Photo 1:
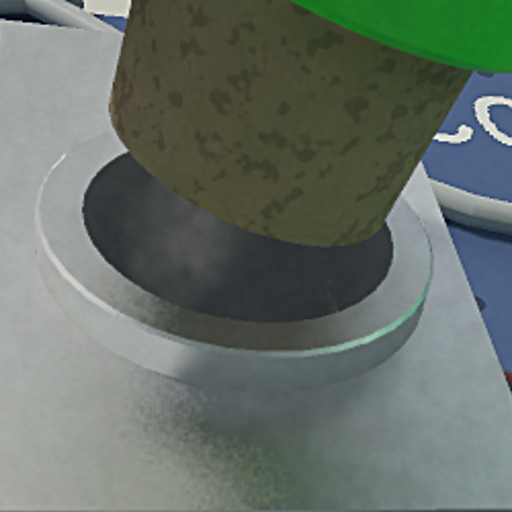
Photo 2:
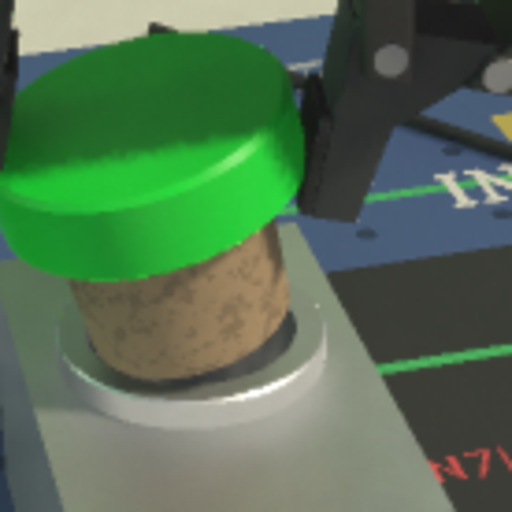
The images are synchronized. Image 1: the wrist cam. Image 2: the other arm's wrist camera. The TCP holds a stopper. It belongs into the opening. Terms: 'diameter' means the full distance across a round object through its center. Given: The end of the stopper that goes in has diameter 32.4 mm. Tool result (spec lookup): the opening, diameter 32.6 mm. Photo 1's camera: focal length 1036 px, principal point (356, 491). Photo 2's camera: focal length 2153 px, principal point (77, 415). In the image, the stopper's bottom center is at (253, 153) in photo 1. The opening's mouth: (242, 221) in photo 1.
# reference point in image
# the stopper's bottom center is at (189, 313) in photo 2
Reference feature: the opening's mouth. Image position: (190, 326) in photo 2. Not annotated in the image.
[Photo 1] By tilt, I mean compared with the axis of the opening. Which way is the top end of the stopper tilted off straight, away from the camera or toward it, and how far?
Away from the camera, 4 degrees

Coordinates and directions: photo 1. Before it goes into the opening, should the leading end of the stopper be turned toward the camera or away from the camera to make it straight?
away

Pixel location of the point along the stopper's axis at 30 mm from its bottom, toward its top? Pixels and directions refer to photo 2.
(141, 148)

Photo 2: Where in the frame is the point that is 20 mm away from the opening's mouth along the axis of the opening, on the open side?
(188, 212)

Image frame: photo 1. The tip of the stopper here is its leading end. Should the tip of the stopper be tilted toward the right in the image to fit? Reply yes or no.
yes

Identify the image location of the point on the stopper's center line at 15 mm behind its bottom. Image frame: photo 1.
(308, 17)

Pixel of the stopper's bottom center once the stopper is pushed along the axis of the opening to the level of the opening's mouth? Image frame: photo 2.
(190, 343)

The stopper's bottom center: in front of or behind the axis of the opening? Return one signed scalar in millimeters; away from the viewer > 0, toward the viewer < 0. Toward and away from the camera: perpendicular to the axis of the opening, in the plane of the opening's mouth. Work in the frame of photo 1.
5

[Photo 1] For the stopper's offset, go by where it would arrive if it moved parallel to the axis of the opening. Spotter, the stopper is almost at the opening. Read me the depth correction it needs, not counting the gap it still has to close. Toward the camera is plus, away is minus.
+5 mm

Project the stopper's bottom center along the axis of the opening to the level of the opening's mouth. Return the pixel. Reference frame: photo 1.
(247, 197)

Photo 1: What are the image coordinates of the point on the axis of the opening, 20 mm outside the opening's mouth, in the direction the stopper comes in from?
(269, 35)
